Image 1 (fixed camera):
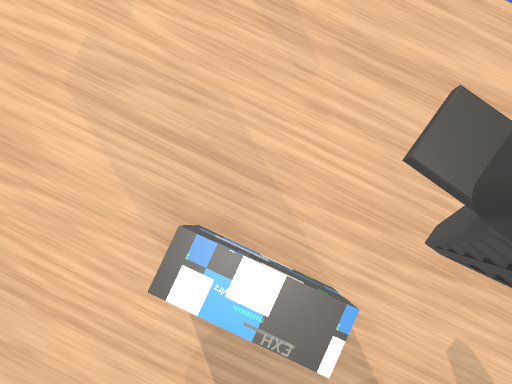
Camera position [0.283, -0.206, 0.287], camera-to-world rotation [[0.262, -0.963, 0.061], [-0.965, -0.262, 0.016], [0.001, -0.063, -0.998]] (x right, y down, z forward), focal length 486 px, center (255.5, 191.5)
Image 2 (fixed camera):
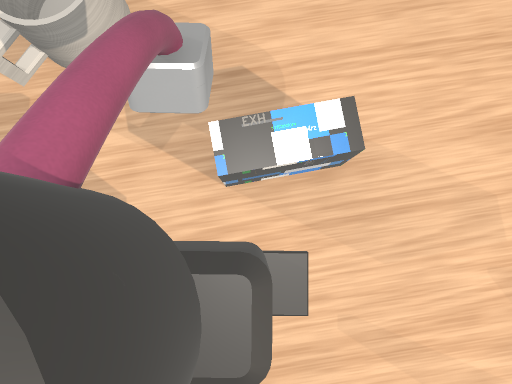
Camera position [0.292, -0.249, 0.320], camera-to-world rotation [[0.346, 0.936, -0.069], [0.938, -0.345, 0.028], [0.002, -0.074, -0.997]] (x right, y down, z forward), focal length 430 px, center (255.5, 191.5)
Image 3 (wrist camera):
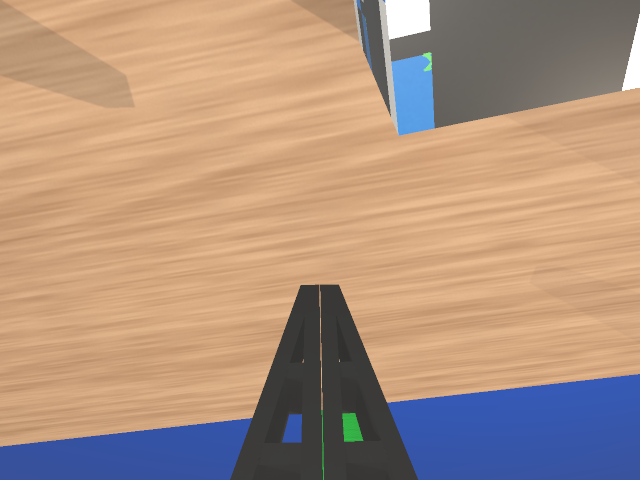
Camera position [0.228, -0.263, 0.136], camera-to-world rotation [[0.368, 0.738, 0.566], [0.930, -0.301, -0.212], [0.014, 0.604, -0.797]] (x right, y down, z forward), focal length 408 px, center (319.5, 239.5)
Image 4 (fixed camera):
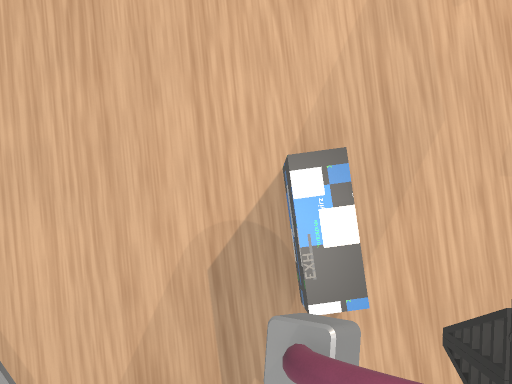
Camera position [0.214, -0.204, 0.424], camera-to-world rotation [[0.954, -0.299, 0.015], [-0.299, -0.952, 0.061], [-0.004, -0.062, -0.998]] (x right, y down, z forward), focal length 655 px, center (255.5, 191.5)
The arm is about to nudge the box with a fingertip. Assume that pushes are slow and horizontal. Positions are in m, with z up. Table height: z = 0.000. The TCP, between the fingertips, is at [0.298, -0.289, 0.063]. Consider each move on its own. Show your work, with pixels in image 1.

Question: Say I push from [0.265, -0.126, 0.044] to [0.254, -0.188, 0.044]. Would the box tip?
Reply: Center of mass: [253, 289]
Path: [91, 216] to [205, 269]
The push is 0.044 m up, and the edge of the base is 0.044 m past the center of mass.
Tipping takes table friction over about 1.0, and most tables have less.
Answer: No

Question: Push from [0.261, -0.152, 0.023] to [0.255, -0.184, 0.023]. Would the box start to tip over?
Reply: Center of mass: [253, 289]
Path: [148, 236] to [203, 262]
The push is 0.023 m up, and the edge of the base is 0.044 m past the center of mass.
Tipping takes table friction over about 1.9, and most tables have less.
Answer: No.

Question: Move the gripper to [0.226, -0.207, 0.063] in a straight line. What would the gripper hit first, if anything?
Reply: Path of the gripper's tip: [438, 240] to [224, 344]
Height above the table: 0.063 m to 0.063 m
After 0.048 m, a finger hits the box at [354, 307].
Answer: The box

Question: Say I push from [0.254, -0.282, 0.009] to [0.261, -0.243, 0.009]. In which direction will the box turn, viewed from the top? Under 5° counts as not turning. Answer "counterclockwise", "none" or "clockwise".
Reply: Center of mass: [253, 289]
Path: [372, 308] to [309, 278]
Looking along the push, its line passes 0.016 m right of the center of mass.
Pushing on the right turns it counterclockwise.
Answer: counterclockwise
